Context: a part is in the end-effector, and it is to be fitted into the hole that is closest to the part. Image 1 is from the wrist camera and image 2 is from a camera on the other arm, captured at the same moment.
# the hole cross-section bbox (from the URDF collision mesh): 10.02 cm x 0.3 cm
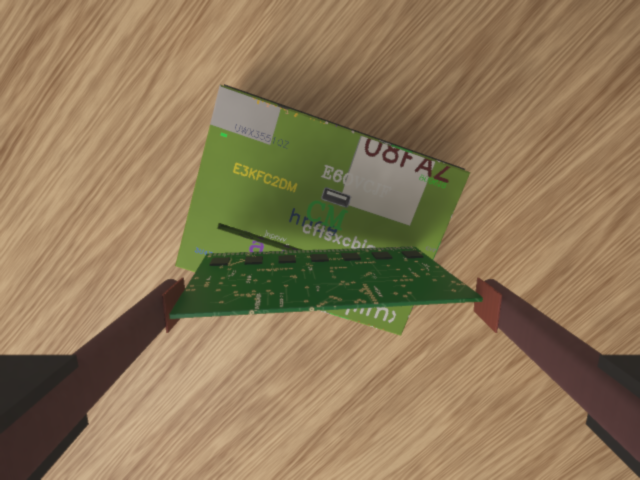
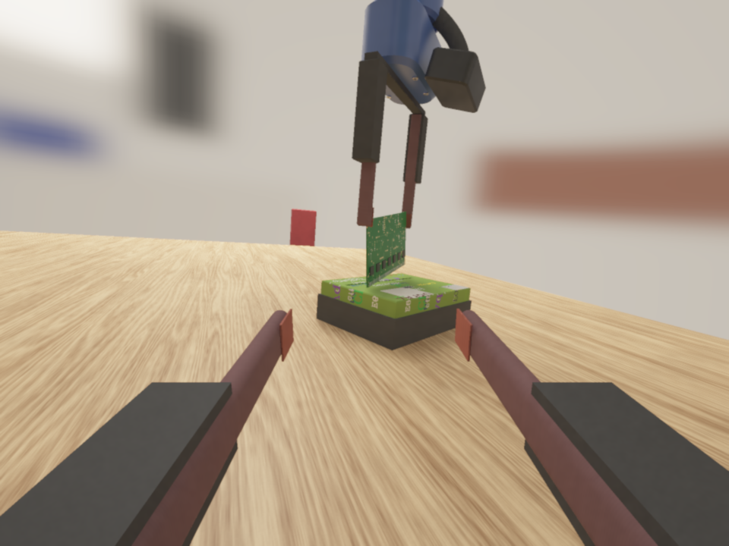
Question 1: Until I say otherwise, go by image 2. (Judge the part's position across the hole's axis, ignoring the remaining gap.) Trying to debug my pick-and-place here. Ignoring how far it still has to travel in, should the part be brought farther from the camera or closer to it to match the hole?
Farther
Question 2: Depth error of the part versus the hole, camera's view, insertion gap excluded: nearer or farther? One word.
nearer
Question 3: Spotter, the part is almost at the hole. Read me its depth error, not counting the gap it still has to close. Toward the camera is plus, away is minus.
+1.2 mm
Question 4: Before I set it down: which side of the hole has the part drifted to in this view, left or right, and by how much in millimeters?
Right, 4.8 millimeters
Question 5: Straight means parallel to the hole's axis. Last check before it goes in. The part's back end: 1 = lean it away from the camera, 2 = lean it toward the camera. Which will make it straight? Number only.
1
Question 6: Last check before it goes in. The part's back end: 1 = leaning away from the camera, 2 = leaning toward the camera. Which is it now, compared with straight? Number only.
2
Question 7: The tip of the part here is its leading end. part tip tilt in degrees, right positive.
5
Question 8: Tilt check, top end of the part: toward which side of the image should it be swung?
Right
